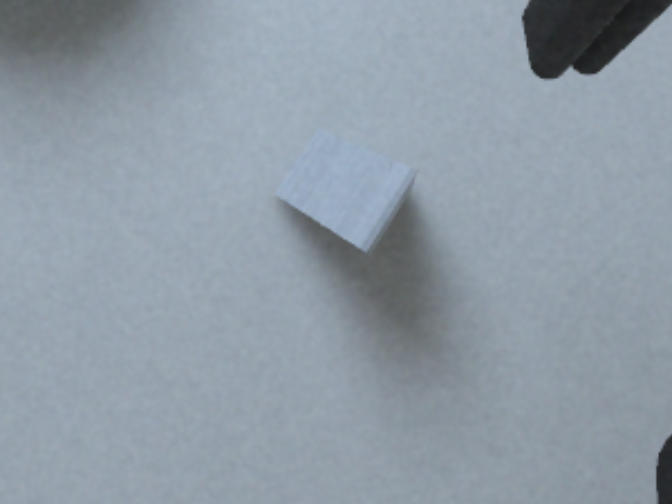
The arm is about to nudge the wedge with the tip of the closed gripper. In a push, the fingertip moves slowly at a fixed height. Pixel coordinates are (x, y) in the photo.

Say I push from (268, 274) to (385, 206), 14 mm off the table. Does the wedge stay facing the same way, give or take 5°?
No
